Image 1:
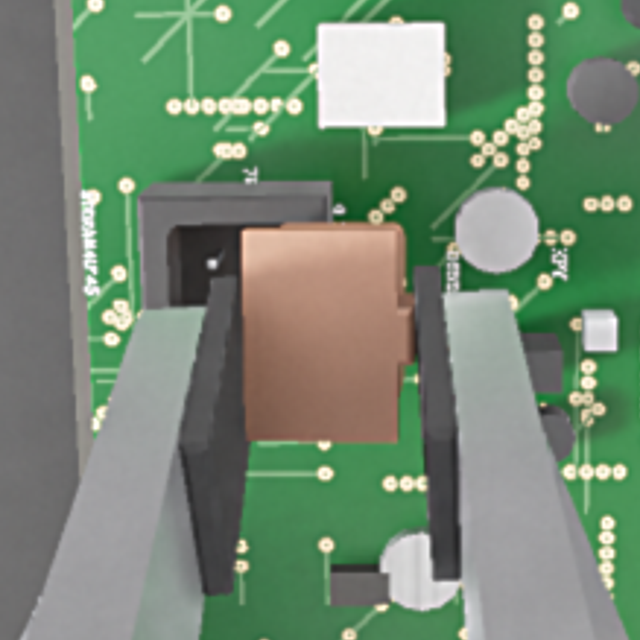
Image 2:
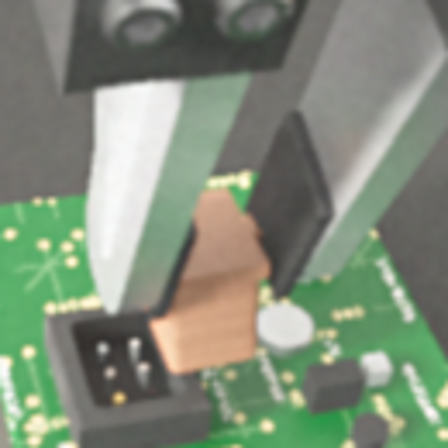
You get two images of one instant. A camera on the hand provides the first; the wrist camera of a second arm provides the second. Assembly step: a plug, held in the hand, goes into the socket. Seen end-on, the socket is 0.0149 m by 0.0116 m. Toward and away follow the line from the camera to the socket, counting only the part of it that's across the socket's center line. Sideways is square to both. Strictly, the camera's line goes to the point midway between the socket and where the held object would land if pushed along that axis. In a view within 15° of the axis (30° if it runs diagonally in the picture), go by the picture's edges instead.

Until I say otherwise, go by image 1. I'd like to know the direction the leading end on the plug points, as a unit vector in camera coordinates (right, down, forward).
[0.05, -0.03, 1.00]
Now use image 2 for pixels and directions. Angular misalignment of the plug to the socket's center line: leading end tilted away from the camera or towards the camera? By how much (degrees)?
6° towards
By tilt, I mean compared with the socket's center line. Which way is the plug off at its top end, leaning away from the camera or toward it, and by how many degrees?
Away from the camera, 6°
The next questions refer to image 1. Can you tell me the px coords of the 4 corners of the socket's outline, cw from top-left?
[165, 224], [298, 223], [302, 387], [172, 388]
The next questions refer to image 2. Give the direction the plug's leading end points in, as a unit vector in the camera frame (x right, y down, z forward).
[0.02, 0.67, 0.74]
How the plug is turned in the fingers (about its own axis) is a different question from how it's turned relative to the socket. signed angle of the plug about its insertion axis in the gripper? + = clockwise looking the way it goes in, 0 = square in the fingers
+3°
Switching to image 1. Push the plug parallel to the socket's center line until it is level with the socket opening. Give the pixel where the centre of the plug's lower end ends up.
[342, 298]
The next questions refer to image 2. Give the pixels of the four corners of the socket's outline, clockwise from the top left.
[67, 321], [155, 308], [187, 394], [94, 410]
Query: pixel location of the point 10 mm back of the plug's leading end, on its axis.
[199, 264]
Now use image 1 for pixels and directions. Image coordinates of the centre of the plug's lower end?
[341, 305]
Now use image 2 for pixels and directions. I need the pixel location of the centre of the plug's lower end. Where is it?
[199, 330]
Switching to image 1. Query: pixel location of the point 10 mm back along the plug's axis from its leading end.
[327, 325]
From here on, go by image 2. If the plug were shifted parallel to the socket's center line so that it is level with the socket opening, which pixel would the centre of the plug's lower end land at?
[198, 341]
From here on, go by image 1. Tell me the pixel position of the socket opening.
[234, 306]
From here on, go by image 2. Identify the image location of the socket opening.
[126, 357]
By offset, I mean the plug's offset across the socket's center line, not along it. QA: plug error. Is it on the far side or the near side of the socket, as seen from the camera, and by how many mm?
Far side, 3.7 mm
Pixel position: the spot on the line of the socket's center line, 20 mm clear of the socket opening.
[132, 233]
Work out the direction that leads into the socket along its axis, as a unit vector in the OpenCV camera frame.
[-0.06, 0.59, 0.80]
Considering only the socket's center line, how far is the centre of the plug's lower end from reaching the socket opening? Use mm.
2.1 mm
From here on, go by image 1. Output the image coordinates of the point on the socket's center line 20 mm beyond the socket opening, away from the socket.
[193, 385]
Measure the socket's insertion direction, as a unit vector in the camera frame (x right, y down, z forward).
[0.00, -0.15, 0.99]
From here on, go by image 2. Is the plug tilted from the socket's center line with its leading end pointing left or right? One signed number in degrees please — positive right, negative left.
5
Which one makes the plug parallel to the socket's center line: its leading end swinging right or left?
Left
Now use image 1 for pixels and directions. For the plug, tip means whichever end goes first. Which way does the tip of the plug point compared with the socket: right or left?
Right
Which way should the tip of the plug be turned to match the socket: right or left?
Left
